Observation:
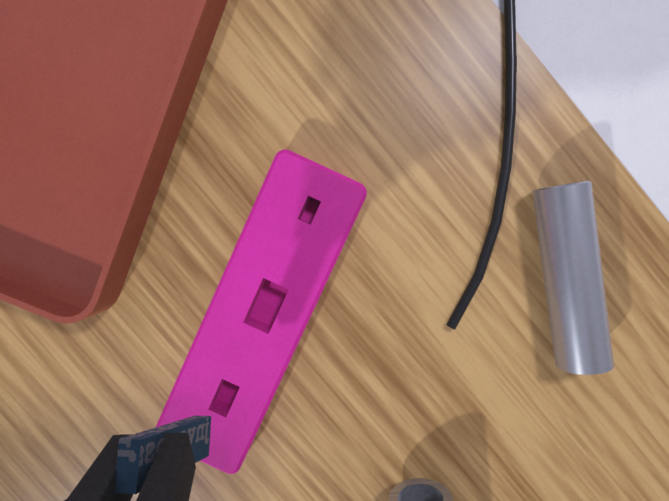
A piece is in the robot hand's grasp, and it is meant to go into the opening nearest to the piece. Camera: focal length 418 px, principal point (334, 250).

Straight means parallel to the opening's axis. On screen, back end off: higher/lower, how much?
Higher, 17.4°
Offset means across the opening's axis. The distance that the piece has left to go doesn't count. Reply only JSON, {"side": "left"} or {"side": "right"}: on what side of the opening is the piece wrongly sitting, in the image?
{"side": "right"}
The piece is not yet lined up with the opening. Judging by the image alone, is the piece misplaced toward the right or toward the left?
Toward the right
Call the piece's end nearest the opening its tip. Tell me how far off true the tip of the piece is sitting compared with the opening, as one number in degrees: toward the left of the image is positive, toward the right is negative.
-8.7°
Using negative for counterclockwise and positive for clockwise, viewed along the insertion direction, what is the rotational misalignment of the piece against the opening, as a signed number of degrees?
-26.6°
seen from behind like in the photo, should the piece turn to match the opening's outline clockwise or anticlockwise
clockwise
